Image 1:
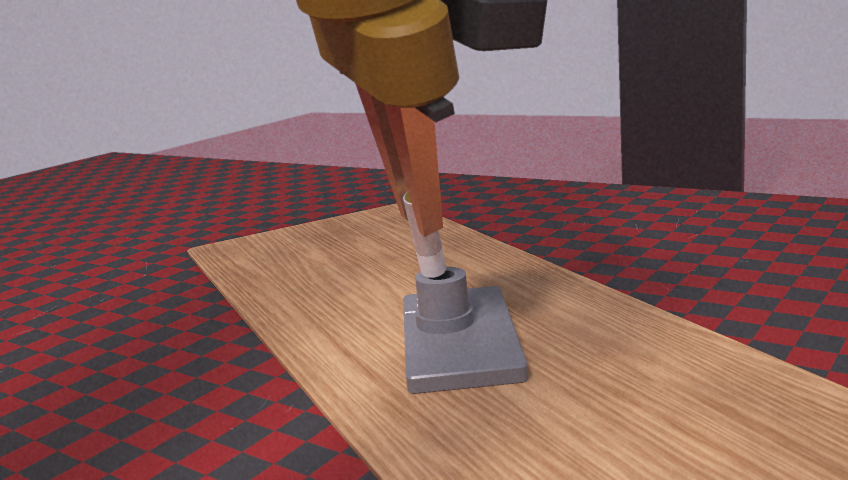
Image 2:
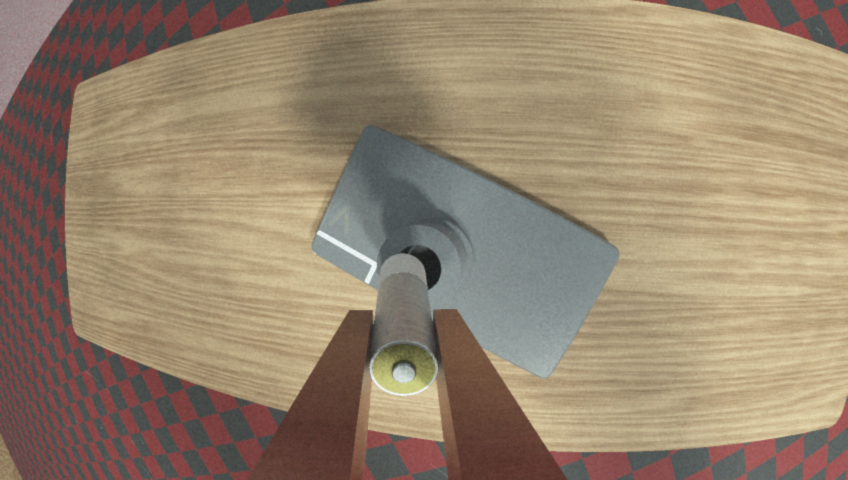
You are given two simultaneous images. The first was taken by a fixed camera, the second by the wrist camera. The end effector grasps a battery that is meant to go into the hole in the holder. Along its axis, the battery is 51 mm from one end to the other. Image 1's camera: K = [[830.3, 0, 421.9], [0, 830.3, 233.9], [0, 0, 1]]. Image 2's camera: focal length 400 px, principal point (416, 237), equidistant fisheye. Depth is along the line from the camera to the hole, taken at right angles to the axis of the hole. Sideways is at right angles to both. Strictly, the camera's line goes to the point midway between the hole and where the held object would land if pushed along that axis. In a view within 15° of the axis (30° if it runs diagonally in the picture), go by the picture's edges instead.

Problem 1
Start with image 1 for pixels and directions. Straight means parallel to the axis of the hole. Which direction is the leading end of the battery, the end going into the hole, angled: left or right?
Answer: right
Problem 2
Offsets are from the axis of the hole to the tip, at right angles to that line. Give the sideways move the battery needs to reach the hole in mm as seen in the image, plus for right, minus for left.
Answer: +3 mm
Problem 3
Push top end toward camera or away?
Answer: away
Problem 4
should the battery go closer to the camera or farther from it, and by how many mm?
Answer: closer to the camera, 3 mm
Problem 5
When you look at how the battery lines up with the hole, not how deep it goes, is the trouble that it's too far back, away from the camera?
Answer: Yes
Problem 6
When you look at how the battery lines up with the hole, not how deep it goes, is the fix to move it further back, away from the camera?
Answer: No
